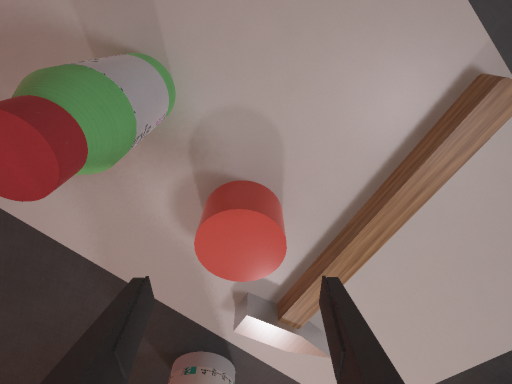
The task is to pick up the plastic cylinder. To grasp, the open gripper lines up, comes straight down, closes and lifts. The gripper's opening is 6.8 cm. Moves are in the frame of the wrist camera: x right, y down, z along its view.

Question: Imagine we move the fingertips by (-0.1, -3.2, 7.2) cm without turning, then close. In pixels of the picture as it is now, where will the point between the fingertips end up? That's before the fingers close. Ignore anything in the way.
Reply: (241, 203)

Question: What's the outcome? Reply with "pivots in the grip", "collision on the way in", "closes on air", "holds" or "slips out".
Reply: holds
